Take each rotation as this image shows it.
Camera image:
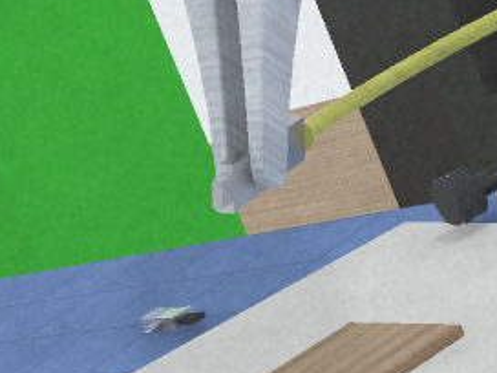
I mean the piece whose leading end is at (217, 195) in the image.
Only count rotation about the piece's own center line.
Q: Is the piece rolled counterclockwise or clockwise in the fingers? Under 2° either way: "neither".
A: clockwise
